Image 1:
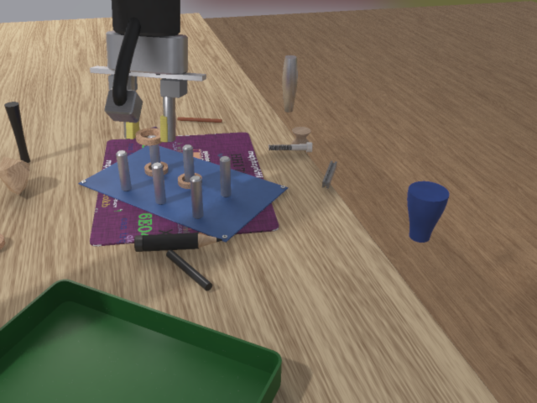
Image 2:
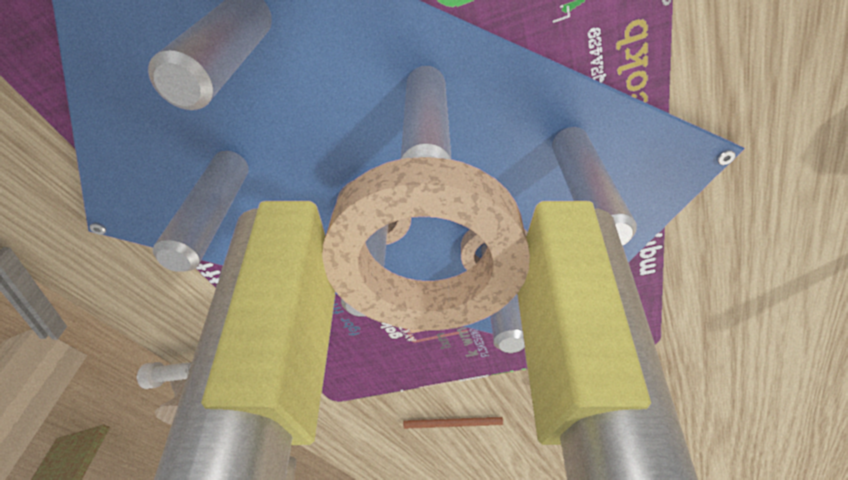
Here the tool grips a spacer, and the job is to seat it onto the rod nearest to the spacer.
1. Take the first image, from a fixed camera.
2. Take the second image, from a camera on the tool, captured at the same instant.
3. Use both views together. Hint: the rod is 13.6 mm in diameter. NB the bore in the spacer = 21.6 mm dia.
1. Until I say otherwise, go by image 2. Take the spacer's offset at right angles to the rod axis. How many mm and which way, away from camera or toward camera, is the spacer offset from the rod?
12.6 mm toward the camera.
